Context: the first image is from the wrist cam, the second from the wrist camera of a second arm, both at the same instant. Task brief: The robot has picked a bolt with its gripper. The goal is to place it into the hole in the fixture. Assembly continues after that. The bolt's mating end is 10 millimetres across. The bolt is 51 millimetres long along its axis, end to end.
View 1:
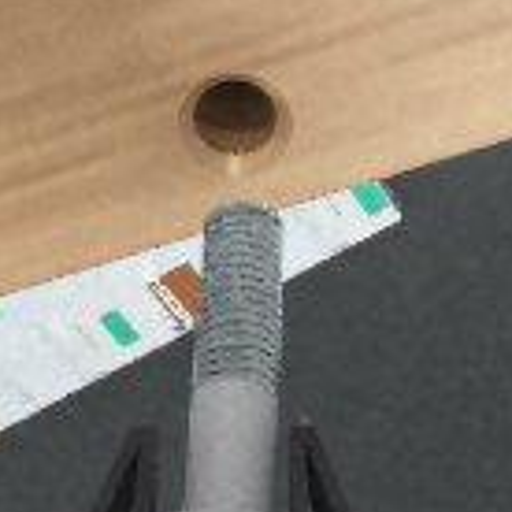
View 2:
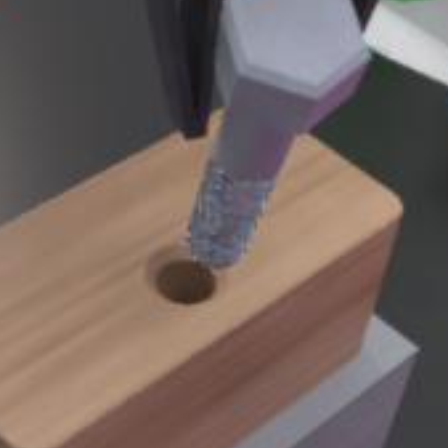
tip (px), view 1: (244, 224)
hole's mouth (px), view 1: (235, 125)
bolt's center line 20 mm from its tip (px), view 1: (236, 361)
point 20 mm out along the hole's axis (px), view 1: (232, 209)
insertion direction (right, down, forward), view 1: [0.00, -0.60, 0.80]
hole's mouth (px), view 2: (186, 274)
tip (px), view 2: (215, 241)
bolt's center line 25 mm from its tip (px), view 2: (247, 154)
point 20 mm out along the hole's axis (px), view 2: (194, 181)
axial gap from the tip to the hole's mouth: 13.0 mm
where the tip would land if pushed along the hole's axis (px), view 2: (209, 298)
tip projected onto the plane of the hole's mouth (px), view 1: (245, 170)
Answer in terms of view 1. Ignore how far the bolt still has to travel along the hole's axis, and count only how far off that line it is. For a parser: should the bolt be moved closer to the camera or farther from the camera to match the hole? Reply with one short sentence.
It should be moved closer to the camera.
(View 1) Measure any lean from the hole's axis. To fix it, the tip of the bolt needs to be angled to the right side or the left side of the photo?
It needs to be angled to the left side.
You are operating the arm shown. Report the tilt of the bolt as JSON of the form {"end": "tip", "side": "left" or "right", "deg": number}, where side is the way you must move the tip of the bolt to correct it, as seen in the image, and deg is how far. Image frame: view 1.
{"end": "tip", "side": "left", "deg": 1.7}
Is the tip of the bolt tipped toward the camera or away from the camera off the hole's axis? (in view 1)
toward
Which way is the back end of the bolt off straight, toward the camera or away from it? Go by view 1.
Away from the camera, by 19.3°.
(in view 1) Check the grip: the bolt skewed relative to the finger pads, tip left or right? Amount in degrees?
2.1 deg right
